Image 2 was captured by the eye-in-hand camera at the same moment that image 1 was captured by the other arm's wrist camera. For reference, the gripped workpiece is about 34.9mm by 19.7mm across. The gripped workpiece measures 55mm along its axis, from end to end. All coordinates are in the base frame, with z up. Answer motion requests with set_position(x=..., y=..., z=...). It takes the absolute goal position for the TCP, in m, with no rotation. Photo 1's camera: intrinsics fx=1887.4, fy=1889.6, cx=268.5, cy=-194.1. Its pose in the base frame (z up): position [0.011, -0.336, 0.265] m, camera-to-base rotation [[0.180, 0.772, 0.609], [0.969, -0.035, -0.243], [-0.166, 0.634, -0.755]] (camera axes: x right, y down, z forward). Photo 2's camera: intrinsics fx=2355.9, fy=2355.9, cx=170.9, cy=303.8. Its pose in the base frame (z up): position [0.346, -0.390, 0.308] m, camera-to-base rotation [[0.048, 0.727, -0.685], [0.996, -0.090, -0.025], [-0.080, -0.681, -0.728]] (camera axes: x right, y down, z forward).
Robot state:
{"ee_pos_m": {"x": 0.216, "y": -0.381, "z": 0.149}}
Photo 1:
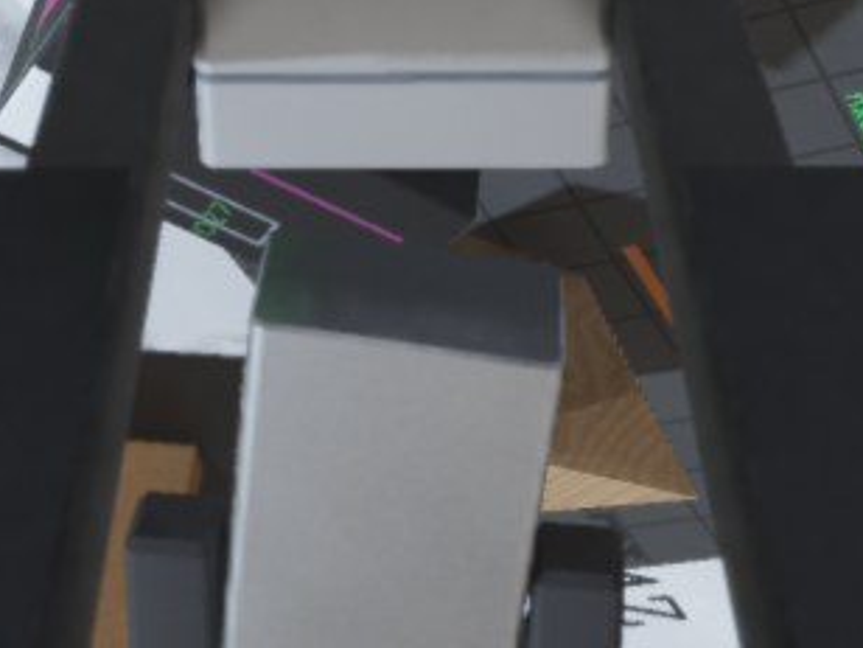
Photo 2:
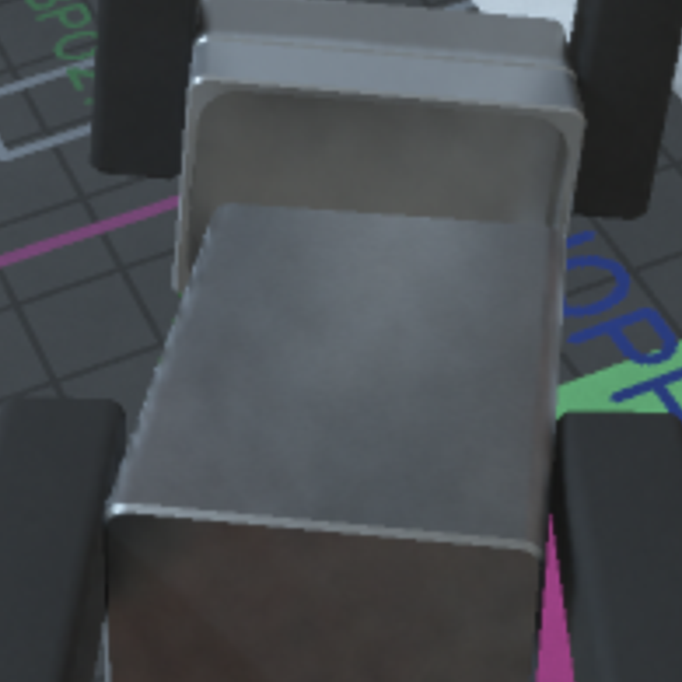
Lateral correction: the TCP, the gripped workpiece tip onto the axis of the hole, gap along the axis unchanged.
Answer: set_position(x=0.216, y=-0.382, z=0.148)

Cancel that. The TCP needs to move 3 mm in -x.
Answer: set_position(x=0.213, y=-0.381, z=0.149)
